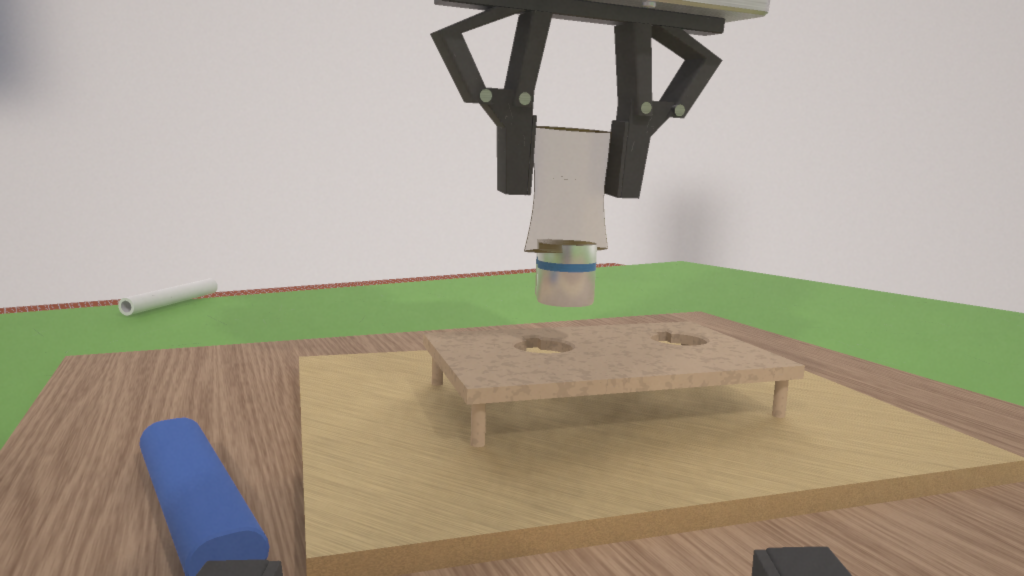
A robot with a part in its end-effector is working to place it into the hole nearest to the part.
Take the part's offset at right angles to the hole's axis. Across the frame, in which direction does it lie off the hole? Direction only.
right
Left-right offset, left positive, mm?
-8.3 mm
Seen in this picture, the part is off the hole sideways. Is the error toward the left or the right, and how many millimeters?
Toward the right, 8.3 mm
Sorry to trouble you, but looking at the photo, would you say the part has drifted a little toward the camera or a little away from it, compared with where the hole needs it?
away
